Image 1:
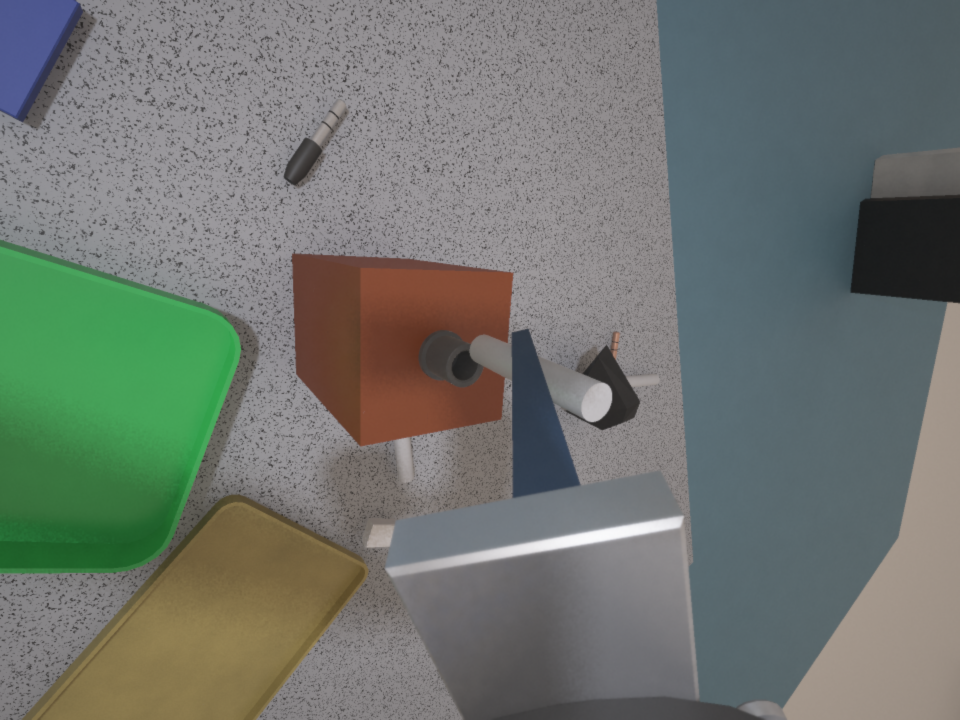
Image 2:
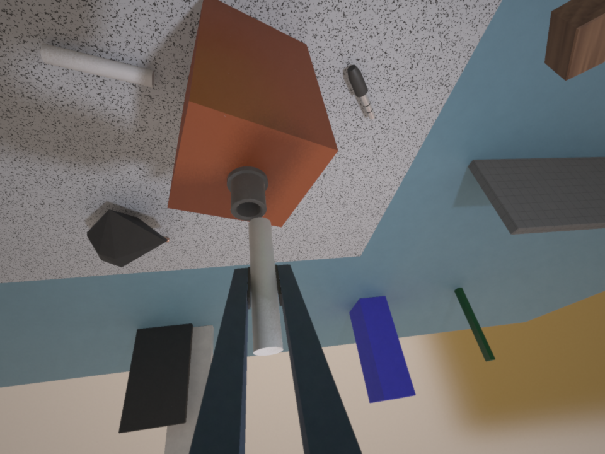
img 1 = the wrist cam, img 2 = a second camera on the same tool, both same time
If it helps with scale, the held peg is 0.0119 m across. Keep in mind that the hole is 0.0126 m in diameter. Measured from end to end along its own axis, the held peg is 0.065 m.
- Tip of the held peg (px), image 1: [482, 349]
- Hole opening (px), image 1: [466, 366]
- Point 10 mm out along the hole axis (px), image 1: [479, 372]
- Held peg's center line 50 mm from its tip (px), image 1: [563, 386]
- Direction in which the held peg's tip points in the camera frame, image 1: [-0.50, -0.26, 0.82]
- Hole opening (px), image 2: [248, 210]
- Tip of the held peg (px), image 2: [259, 224]
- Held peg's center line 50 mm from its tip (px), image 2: [265, 315]
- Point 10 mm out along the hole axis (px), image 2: [249, 226]
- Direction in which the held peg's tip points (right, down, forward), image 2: [-0.14, -0.79, 0.60]
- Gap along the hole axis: 0.4 cm
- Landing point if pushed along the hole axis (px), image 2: [259, 218]
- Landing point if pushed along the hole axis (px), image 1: [477, 347]
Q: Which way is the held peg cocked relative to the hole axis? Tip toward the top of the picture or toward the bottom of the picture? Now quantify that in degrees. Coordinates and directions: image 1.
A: Up, 2.3°
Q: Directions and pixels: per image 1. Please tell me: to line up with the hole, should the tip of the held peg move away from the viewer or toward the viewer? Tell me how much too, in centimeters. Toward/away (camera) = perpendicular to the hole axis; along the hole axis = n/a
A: Toward, 0.2 cm
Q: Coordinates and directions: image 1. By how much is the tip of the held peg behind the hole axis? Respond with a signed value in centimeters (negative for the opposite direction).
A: 0.2
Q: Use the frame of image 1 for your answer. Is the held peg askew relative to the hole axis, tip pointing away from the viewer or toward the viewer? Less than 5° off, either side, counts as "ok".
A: ok
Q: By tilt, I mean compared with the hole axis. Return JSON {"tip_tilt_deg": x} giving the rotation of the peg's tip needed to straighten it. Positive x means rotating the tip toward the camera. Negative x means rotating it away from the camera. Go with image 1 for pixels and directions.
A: {"tip_tilt_deg": 2.6}
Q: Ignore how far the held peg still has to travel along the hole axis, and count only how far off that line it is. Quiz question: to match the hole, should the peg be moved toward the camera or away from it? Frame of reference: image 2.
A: Toward it
